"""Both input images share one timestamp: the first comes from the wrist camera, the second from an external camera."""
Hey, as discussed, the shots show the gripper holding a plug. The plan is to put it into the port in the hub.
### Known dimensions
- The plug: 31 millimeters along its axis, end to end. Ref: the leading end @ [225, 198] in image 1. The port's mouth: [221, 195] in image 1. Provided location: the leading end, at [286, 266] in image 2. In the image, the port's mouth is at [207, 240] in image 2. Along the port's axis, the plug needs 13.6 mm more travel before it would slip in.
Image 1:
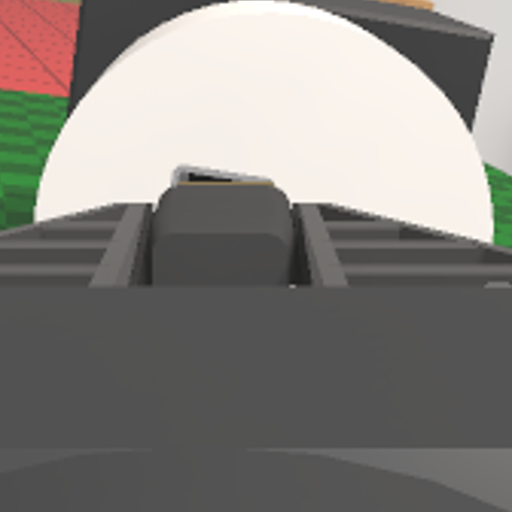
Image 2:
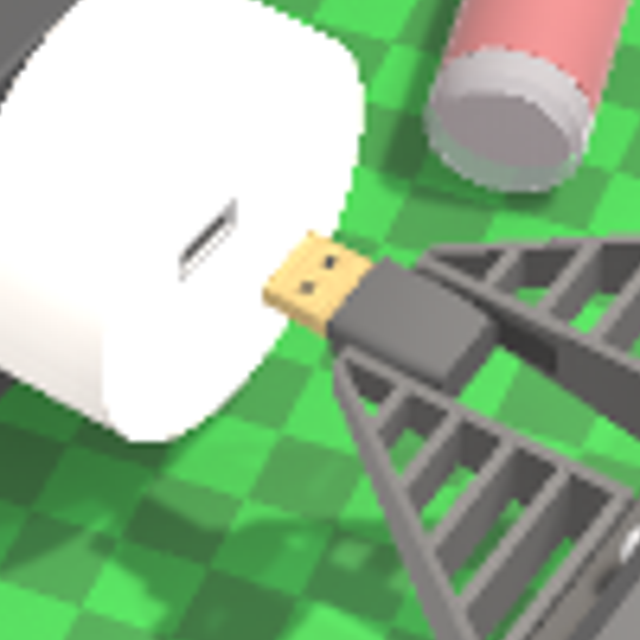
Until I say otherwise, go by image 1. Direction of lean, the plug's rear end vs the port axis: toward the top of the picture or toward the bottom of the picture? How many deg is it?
0.3° up

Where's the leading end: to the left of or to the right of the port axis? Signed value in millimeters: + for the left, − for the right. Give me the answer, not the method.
-0.4

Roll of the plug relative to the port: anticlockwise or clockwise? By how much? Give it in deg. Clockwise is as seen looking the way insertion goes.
9.6° anticlockwise

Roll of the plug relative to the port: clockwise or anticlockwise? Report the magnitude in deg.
9.6° anticlockwise

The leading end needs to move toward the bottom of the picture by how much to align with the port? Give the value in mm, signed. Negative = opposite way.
3.0

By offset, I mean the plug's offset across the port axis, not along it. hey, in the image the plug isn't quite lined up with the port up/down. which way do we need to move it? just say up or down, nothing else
down

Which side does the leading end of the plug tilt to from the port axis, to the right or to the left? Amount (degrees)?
1.5° right
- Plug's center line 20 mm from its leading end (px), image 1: [222, 242]
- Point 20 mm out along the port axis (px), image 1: [222, 235]
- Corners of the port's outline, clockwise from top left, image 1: [179, 170], [269, 185], [263, 219], [174, 205]
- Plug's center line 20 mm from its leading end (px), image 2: [403, 329]
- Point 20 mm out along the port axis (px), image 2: [324, 300]
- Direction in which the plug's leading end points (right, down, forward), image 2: [-0.78, -0.42, 0.46]
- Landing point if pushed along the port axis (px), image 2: [207, 225]
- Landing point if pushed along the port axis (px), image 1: [224, 174]
